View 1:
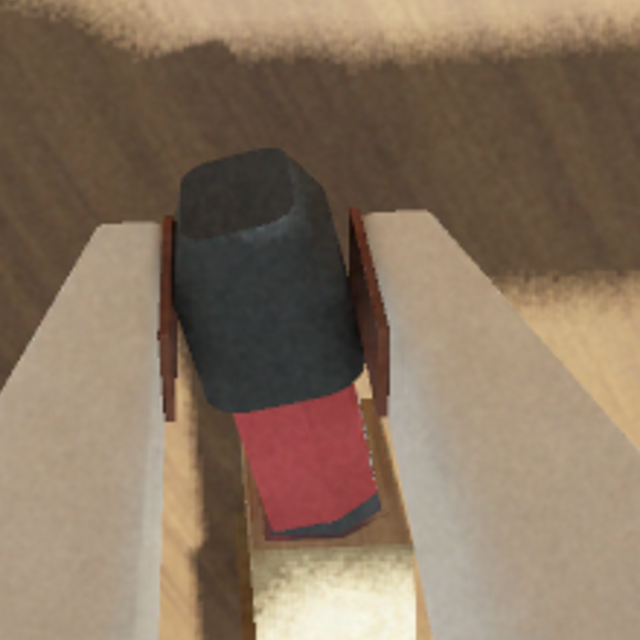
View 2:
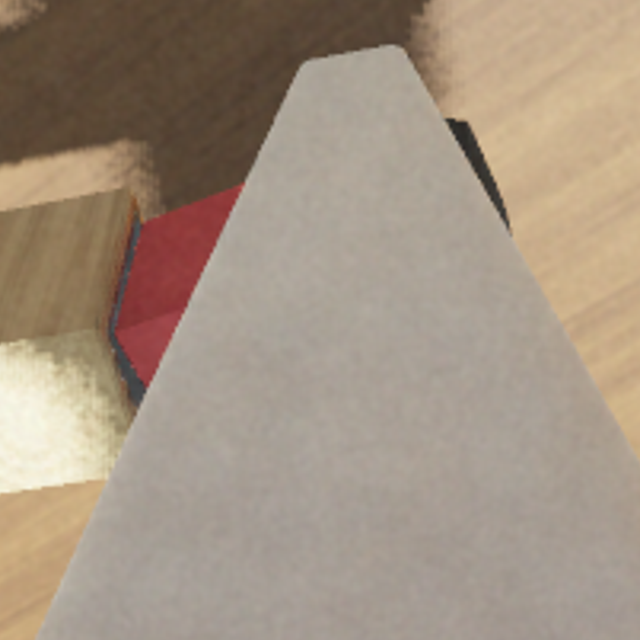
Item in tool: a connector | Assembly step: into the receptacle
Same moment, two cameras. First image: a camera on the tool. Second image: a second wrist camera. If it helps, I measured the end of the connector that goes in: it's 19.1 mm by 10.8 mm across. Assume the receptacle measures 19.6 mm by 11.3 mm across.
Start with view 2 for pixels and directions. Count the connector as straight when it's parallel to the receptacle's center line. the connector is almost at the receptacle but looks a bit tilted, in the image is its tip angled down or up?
its tip is angled down.

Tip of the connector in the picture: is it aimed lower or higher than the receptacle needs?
lower

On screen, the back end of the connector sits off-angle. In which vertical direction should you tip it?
Down

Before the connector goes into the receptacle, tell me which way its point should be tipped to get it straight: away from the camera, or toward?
Toward
